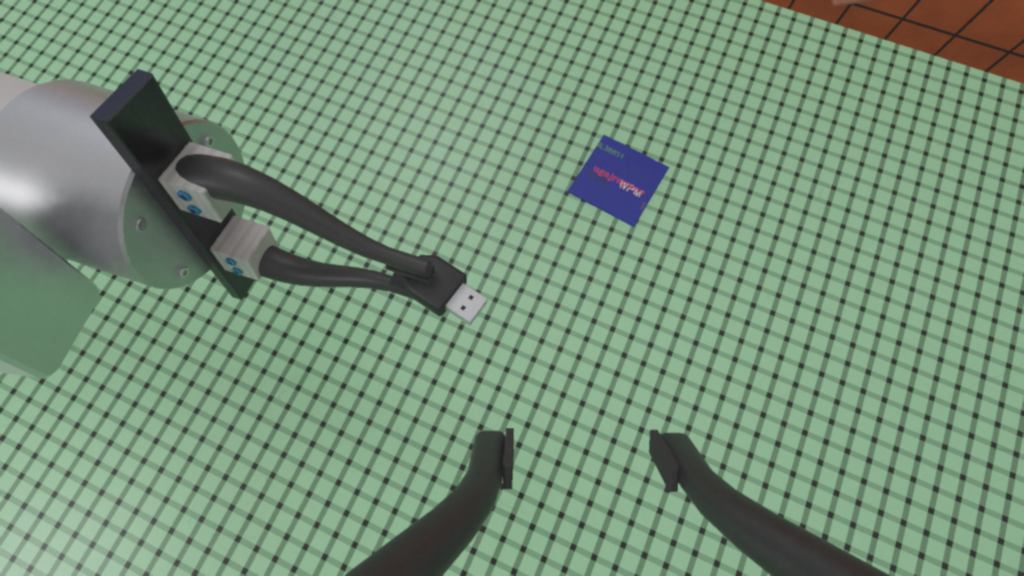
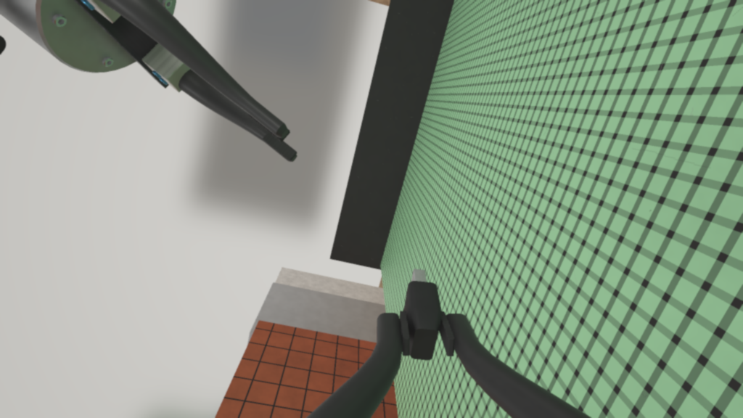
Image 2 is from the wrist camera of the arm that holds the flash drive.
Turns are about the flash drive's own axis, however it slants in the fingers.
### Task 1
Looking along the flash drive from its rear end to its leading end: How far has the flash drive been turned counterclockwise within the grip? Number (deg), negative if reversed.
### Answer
-6
